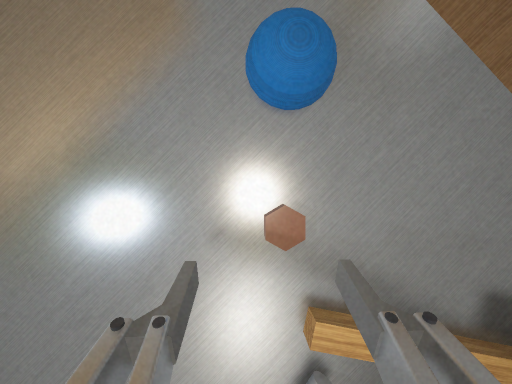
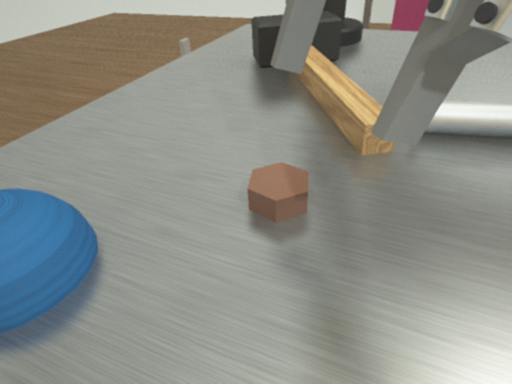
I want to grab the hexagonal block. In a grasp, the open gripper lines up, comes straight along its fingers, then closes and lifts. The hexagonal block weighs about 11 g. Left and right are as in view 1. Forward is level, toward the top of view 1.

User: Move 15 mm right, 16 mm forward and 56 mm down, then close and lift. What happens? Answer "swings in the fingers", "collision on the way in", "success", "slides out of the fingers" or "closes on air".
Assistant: success

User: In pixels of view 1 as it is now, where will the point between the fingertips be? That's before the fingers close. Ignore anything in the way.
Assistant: [280, 225]
